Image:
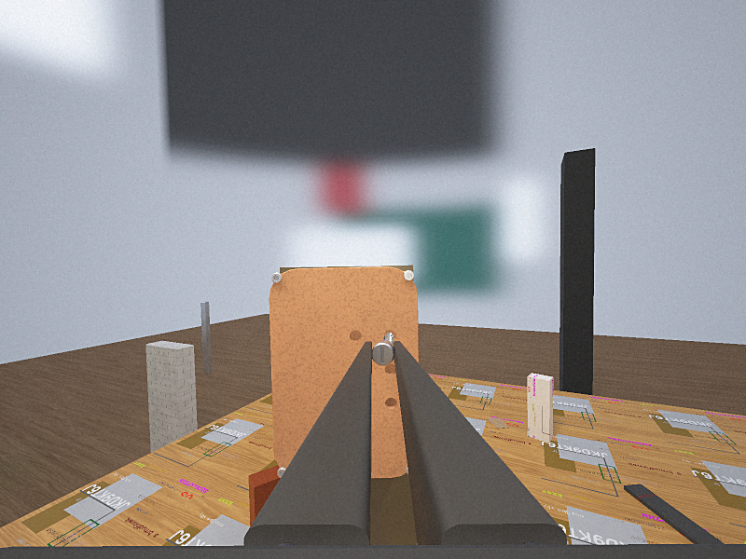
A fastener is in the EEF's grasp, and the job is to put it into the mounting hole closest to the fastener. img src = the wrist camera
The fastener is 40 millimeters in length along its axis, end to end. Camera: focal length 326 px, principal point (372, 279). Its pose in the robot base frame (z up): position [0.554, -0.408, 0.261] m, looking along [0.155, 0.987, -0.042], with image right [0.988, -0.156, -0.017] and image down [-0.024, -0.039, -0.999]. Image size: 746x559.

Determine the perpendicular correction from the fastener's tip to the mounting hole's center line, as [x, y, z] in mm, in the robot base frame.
[0.4, -0.1, 0.6]
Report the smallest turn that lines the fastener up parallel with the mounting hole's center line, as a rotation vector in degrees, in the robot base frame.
[0, 0, 8]
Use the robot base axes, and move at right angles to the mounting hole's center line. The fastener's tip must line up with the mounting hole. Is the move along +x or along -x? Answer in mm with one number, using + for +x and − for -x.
0.4
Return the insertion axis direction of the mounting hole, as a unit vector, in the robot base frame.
[0.16, 0.99, 0.00]
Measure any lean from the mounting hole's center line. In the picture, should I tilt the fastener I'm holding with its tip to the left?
Yes
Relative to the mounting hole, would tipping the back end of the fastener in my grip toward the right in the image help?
Yes
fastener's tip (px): (389, 337)
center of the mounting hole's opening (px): (390, 335)
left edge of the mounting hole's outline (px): (384, 335)
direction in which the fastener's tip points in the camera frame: [0.14, -0.04, 0.99]
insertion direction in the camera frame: [0.00, -0.04, 1.00]
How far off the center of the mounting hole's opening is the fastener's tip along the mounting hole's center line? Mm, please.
Unclear when looking along the axis: roughly 0 to 17 mm. A look from the side would help.
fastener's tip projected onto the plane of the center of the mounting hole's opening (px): (389, 336)
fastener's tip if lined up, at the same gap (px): (390, 336)
